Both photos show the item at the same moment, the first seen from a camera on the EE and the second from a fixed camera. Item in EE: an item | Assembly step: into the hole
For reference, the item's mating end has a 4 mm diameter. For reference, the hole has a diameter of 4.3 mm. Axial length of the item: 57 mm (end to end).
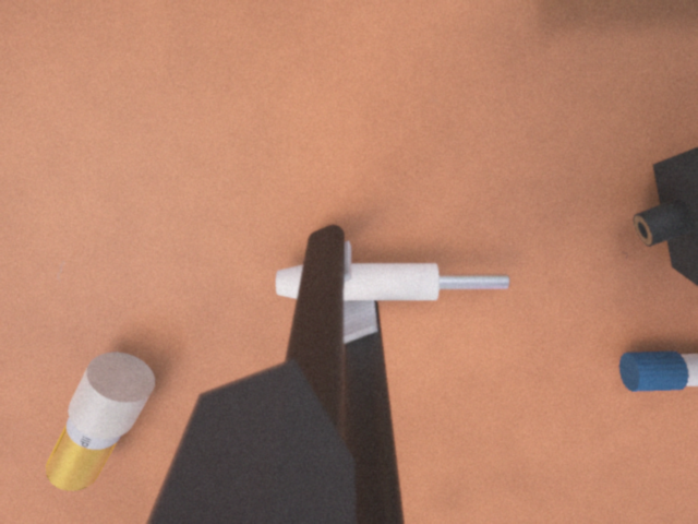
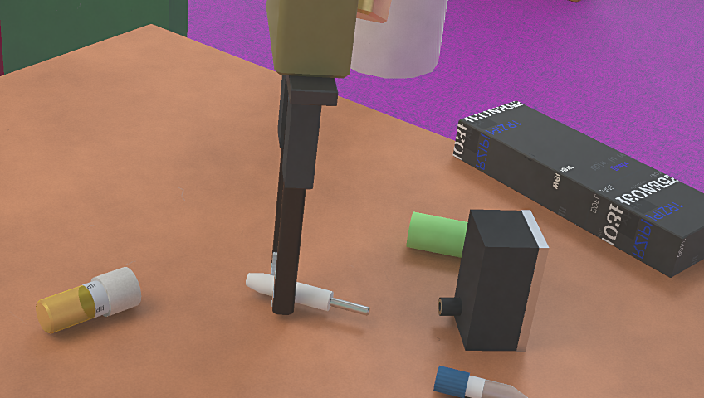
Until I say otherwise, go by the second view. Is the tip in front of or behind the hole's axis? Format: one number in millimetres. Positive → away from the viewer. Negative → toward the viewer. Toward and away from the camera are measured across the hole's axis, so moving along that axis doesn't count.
-0.1
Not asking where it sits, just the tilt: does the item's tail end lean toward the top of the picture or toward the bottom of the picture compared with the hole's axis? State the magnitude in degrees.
up, 14 degrees
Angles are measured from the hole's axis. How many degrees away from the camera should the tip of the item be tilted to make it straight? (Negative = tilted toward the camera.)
19°
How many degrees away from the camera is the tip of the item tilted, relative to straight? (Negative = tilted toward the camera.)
-19°
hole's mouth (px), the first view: [642, 230]
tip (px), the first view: [508, 281]
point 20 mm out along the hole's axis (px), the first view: [557, 262]
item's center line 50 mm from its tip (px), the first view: [305, 282]
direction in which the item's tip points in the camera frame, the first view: [1.00, -0.01, 0.00]
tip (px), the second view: [369, 311]
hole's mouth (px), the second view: [439, 306]
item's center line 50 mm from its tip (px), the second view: [262, 283]
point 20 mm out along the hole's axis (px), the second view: [395, 306]
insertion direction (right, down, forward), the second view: [0.99, 0.03, 0.15]
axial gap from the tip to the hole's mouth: 31.7 mm
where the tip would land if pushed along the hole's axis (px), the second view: [439, 312]
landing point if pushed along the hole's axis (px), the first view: [639, 232]
